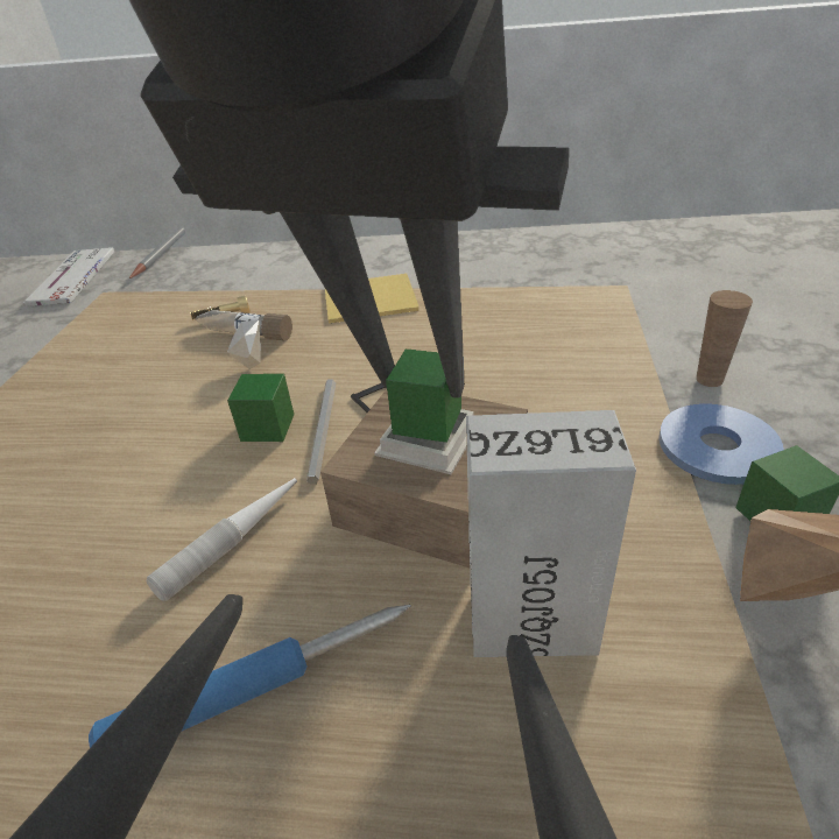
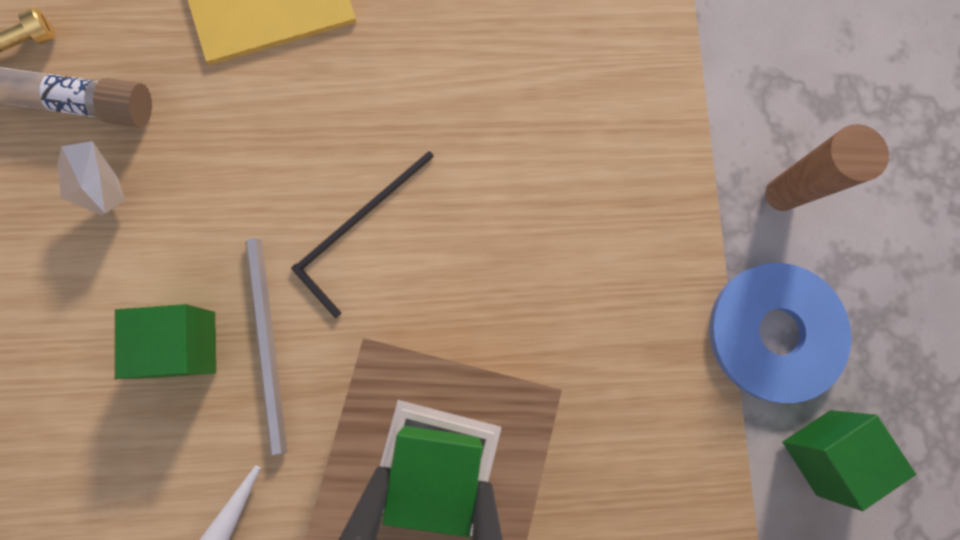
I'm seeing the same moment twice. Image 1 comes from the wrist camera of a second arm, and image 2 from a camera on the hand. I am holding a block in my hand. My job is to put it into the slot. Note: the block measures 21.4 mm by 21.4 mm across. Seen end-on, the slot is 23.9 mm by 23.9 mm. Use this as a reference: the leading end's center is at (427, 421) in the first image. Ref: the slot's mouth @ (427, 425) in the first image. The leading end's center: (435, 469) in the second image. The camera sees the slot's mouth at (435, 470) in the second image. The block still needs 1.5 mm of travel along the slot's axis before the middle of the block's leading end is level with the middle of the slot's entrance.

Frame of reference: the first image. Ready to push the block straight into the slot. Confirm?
Not yet. Turn the block 6.2° clockwise, as seen from its rear end. Then guide it straight in.
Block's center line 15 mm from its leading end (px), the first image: (425, 389)
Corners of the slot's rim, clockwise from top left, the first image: (412, 401), (467, 413), (444, 451), (386, 437)
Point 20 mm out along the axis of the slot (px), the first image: (424, 382)
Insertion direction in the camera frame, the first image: [0.07, 0.78, 0.62]
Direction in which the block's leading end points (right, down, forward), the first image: [0.07, 0.78, 0.62]
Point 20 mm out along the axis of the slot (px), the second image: (433, 482)
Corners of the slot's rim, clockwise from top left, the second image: (405, 418), (486, 439), (465, 523), (382, 502)
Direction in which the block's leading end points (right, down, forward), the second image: [-0.04, 0.15, 0.99]
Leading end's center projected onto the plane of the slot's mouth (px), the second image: (435, 468)
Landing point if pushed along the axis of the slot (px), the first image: (428, 424)
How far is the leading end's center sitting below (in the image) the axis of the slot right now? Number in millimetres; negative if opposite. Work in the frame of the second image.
-0.4
